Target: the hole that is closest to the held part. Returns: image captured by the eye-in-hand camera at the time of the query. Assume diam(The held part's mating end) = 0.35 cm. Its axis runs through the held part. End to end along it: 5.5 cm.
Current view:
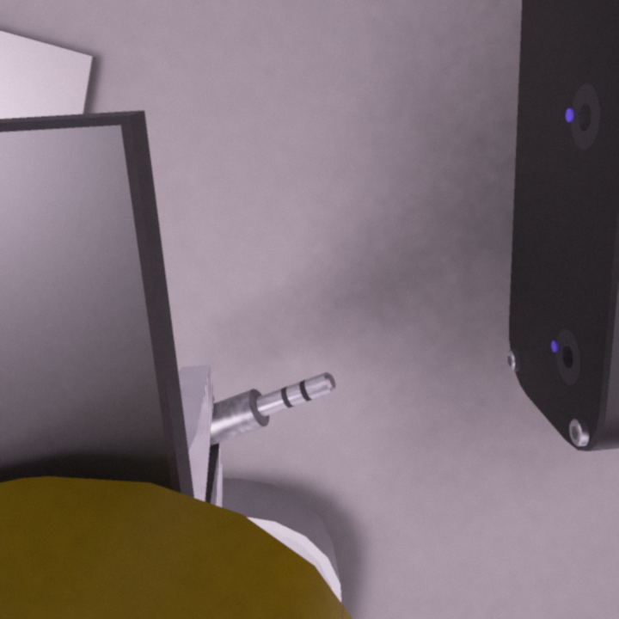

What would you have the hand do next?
Swing the held part's back end 14 degrees toward the top of the picture and 25 degrees to the near side, pivoting on its tip. Move the held part 1 mm toward the top of the picture. Then guide it straight in.
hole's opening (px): x=567, y=356
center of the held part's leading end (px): x=332, y=381
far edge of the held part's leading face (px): x=334, y=380
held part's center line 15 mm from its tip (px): x=254, y=409
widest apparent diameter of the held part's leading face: 15 px
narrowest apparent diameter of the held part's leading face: 5 px
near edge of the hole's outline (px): x=573, y=356
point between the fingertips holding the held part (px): x=203, y=421
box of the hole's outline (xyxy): [562, 344, 573, 368]
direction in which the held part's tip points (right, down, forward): [0.88, -0.35, -0.32]
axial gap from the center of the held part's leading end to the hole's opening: 40 mm
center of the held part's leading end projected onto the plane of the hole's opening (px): x=567, y=360
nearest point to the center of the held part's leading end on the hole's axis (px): x=332, y=377
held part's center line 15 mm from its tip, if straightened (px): x=240, y=389
